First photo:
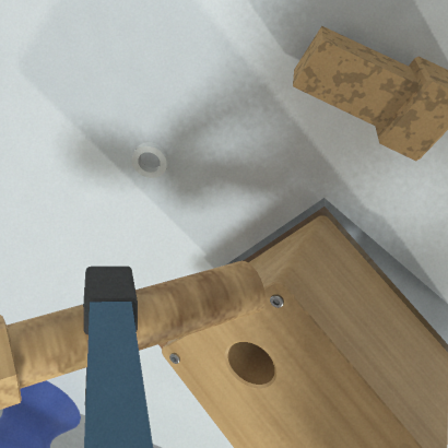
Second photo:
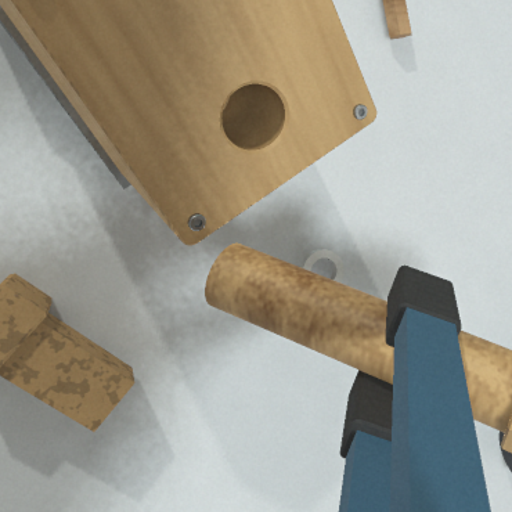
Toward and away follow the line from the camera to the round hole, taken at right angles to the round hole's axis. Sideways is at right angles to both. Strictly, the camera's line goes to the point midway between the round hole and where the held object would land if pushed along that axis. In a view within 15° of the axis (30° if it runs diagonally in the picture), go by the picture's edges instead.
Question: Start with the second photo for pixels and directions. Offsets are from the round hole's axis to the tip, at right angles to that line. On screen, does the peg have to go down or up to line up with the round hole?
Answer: Up
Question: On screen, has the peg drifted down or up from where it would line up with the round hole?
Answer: Down
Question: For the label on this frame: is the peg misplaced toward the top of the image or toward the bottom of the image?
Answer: Bottom
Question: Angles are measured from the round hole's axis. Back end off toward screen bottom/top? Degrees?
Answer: Toward screen bottom, 11°
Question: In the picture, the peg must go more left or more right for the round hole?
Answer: More right
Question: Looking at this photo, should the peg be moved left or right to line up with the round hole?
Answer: It should be moved right.
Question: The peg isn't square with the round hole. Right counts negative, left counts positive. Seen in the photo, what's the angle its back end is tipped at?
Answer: -32°
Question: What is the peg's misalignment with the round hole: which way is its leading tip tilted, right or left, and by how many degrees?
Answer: Left, 32 degrees
